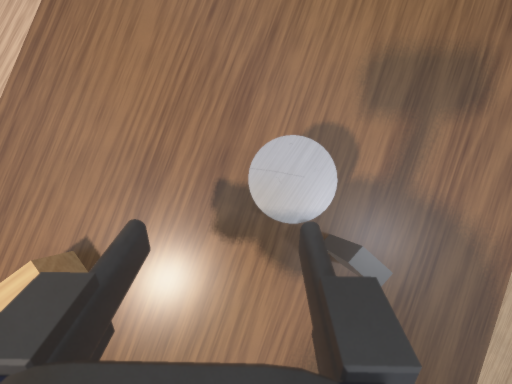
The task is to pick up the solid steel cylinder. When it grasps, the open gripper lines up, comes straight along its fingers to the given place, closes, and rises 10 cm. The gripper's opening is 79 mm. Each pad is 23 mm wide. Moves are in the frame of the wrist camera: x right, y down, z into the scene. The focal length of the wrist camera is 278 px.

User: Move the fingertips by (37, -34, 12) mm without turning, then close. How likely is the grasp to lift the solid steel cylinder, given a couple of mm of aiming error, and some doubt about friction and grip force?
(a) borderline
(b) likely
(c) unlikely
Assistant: b

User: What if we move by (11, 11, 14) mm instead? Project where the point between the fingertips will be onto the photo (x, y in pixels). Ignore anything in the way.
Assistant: (246, 253)

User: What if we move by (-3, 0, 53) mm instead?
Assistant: (228, 226)

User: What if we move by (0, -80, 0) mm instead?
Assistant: (223, 85)

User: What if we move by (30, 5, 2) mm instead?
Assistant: (280, 246)

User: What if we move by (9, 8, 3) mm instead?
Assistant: (241, 252)

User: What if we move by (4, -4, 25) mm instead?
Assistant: (234, 224)

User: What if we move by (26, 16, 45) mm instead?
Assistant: (268, 250)

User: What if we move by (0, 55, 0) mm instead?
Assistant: (223, 344)
